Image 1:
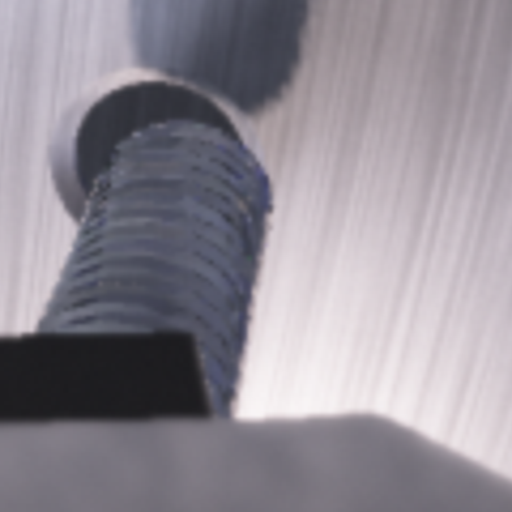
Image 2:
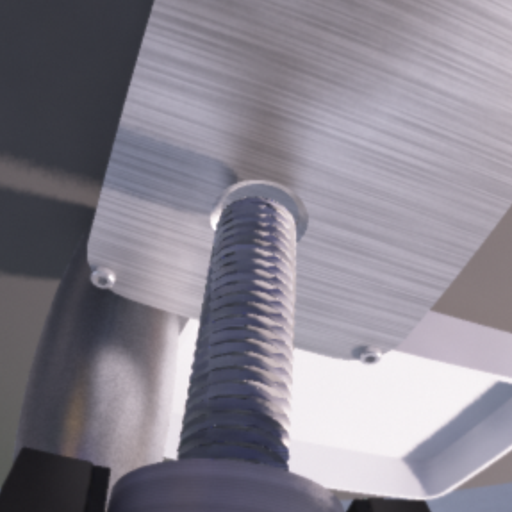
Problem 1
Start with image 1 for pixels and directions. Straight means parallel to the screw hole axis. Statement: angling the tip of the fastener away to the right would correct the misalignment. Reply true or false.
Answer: true
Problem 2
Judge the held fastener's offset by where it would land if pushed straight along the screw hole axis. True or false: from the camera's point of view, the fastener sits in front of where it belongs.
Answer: True
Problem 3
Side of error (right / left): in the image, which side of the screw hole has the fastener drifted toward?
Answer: Right
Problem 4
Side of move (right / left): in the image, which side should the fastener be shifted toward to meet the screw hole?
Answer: Left
